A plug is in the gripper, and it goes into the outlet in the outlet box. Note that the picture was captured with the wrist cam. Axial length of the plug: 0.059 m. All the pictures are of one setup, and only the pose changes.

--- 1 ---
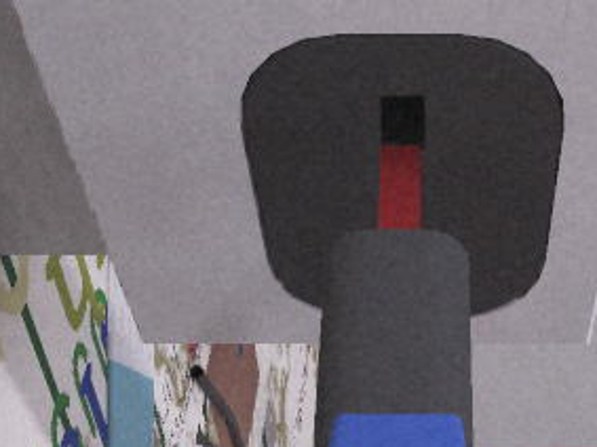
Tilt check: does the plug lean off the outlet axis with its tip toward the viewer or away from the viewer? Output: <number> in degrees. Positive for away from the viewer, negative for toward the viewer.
0
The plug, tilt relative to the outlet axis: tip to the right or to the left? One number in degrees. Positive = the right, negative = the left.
0
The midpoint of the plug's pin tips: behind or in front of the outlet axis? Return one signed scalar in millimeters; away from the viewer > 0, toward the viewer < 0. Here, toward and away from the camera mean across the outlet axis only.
0.0
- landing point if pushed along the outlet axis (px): (404, 199)
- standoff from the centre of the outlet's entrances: 6.4 mm

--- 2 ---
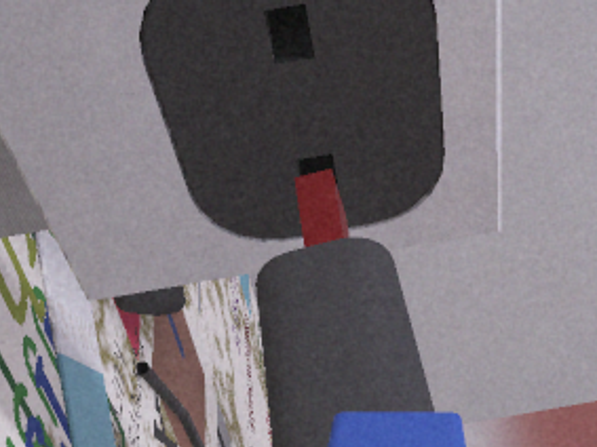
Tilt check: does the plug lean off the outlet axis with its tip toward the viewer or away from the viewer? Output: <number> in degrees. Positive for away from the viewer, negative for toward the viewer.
3
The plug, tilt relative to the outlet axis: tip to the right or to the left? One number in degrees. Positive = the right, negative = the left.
0
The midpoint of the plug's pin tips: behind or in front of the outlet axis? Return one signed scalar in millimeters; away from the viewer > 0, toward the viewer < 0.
1.5
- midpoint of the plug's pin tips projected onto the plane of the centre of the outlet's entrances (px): (318, 119)
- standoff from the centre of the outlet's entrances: 25.3 mm

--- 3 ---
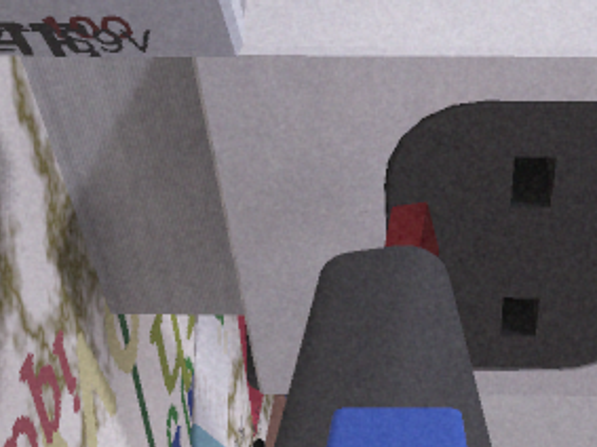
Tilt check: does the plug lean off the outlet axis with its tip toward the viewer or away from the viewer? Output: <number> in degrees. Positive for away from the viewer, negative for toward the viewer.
7
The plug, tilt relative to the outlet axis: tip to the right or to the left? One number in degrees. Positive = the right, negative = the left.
4
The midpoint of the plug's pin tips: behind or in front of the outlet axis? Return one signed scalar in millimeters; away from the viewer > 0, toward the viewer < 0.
-0.9
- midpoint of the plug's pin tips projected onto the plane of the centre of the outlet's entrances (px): (437, 253)
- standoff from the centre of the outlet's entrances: 8.8 mm

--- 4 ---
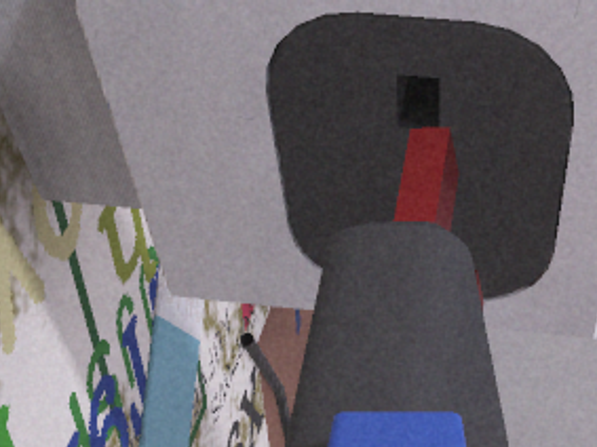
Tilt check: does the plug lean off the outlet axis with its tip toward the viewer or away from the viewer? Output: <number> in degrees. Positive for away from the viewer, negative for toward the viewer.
-4
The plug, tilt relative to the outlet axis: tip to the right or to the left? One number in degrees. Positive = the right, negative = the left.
0
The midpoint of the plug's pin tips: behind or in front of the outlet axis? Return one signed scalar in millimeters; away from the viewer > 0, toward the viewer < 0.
-6.3
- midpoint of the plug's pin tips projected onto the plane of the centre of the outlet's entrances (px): (463, 145)
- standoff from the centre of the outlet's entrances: 12.1 mm

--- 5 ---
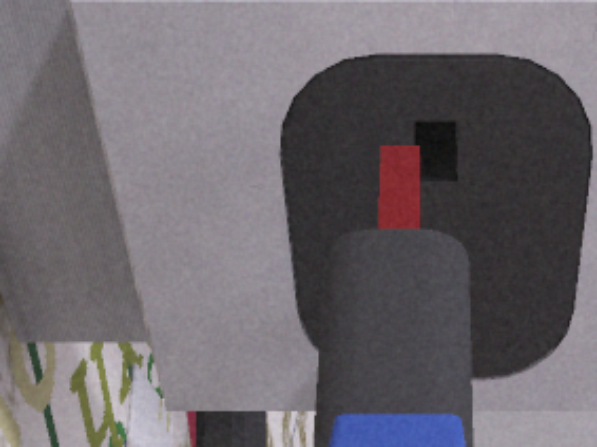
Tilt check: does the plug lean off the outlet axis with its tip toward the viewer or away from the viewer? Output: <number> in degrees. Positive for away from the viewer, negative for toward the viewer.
-15
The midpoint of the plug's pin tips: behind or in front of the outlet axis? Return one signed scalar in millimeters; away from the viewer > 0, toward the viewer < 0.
-2.8
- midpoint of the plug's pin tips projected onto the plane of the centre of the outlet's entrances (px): (404, 216)
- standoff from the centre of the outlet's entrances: 5.1 mm

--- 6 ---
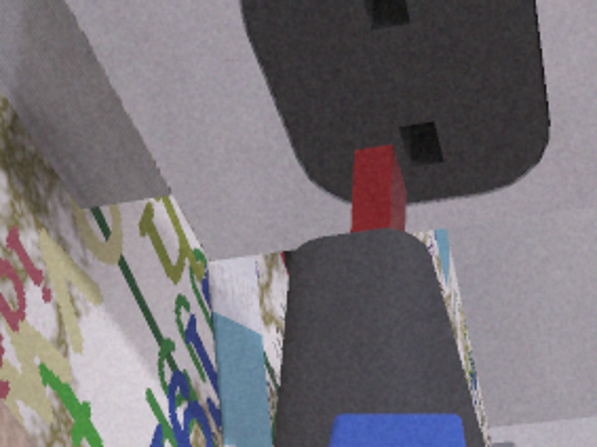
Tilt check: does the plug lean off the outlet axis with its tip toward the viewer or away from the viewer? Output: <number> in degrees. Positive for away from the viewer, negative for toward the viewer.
0
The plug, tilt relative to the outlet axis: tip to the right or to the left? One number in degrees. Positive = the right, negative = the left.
0
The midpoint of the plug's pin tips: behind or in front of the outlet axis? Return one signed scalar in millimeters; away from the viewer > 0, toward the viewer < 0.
-0.2
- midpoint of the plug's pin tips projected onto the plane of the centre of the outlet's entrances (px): (406, 76)
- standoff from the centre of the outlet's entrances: 27.8 mm
